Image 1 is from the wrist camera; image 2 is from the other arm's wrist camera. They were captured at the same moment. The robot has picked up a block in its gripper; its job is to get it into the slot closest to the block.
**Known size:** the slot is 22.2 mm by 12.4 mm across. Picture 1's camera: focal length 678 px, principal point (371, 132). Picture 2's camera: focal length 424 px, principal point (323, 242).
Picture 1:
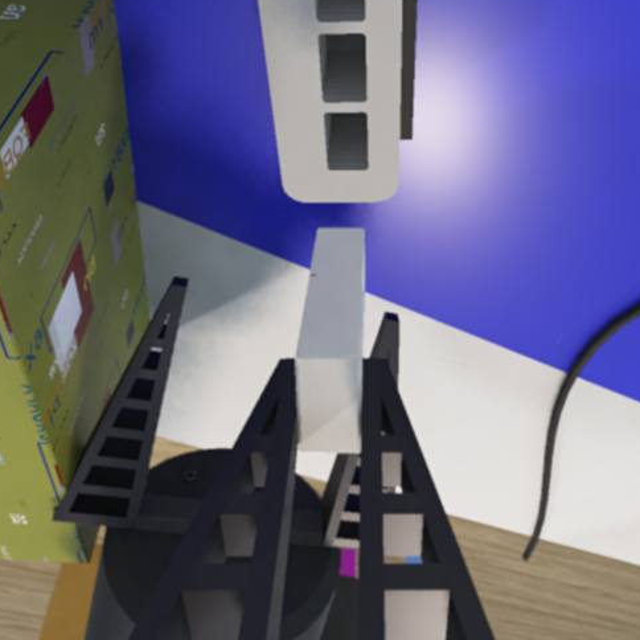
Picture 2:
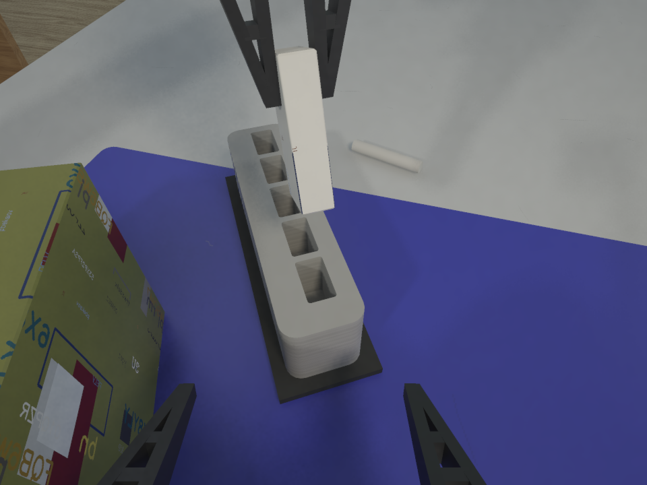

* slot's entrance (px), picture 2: (315, 278)
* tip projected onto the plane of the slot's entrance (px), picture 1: (346, 142)

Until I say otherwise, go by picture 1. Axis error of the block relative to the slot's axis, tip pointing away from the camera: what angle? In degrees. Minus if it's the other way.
21
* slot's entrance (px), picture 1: (346, 142)
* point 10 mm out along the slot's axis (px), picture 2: (314, 264)
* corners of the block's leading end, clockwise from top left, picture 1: (319, 229), (362, 229), (362, 302), (321, 302)
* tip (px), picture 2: (311, 201)

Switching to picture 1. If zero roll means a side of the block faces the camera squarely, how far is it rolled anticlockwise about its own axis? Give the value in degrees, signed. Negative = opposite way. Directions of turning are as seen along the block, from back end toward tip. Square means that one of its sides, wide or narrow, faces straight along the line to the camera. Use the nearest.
5

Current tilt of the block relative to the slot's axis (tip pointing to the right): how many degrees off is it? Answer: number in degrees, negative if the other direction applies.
1

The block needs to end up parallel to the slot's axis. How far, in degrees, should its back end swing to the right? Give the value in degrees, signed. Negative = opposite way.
1
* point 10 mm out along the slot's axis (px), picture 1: (345, 165)
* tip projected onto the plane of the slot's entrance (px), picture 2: (315, 279)

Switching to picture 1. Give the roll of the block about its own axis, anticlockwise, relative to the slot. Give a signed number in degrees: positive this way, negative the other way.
-1
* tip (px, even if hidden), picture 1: (341, 266)
